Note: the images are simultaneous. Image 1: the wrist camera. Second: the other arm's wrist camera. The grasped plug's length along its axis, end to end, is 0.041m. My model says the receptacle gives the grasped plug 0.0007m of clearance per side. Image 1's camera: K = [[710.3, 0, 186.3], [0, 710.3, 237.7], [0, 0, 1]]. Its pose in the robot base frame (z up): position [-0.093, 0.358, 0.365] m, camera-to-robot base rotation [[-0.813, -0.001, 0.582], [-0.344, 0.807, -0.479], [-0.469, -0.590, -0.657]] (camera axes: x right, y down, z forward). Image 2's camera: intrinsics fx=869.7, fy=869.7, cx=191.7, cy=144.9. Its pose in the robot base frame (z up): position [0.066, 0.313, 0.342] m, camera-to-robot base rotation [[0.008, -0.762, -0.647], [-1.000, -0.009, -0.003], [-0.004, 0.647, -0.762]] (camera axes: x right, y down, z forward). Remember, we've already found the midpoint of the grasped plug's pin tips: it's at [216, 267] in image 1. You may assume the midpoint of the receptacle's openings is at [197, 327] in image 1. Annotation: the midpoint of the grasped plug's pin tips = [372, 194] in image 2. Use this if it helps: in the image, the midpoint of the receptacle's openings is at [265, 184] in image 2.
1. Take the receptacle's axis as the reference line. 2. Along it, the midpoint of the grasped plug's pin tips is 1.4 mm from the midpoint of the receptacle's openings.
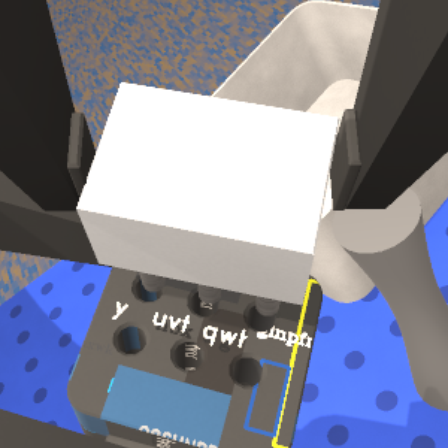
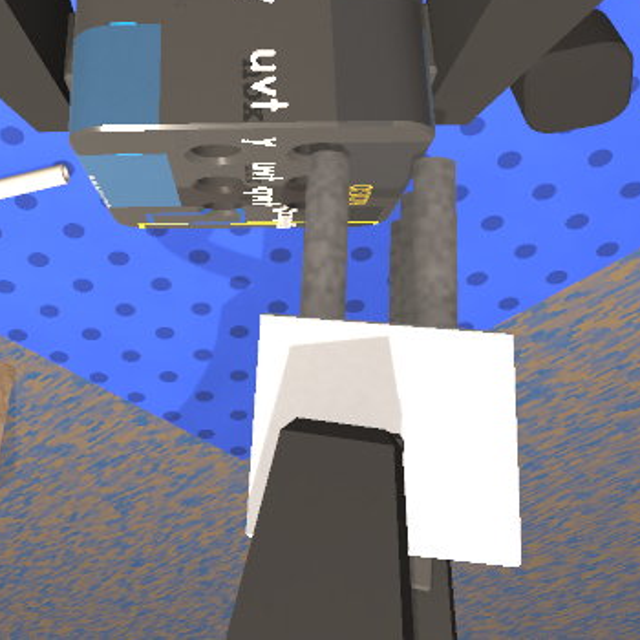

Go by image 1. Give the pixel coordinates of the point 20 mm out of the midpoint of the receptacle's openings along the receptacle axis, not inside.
[198, 282]
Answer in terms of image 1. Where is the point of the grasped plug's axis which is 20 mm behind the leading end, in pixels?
[214, 223]
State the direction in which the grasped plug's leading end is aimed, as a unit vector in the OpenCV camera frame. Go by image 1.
[0.06, 0.44, 0.89]
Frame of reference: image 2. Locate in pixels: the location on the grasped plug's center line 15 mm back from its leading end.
[369, 309]
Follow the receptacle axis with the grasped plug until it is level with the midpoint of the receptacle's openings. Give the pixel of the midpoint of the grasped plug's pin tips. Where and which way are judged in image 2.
[371, 184]
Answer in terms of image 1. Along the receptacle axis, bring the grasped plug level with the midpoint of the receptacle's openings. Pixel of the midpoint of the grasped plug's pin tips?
[216, 270]
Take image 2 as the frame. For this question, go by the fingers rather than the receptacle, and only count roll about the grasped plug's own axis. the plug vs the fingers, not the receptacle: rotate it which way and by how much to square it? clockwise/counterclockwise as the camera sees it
counterclockwise, 13°
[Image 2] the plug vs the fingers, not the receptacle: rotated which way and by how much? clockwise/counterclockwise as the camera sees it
clockwise, 13°
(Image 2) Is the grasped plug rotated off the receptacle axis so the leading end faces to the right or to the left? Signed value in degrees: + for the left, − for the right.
-5
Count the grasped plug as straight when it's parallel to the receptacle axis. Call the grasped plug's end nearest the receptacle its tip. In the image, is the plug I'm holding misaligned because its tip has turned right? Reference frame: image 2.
Yes
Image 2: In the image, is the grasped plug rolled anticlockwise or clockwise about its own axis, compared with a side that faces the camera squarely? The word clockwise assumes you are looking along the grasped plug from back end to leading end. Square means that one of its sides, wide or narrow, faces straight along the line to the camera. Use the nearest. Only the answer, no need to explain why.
Clockwise
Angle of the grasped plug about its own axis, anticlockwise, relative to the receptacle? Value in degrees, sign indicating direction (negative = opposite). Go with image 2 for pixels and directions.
+2
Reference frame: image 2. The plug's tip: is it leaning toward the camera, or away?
away
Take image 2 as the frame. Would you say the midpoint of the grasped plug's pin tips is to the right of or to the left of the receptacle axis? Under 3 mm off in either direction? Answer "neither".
Right
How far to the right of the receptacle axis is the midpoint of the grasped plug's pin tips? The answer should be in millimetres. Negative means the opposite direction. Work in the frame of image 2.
+13.6
